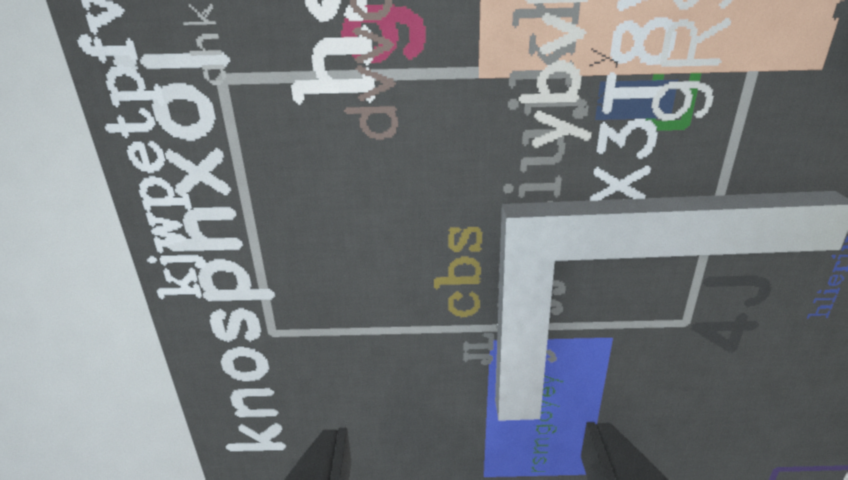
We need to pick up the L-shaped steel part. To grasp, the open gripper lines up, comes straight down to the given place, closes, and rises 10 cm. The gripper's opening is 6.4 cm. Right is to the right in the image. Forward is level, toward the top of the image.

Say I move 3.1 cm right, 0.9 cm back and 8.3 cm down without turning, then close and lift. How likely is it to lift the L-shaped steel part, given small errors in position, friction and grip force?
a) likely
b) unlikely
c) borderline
a

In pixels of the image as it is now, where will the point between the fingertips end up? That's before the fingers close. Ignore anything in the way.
(524, 294)

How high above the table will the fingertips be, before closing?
0.8 cm

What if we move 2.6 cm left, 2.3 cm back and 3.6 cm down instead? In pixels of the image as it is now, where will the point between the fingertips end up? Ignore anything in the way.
(380, 405)

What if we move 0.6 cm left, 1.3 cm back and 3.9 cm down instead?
(438, 377)

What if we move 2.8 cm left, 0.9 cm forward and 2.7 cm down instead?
(370, 351)
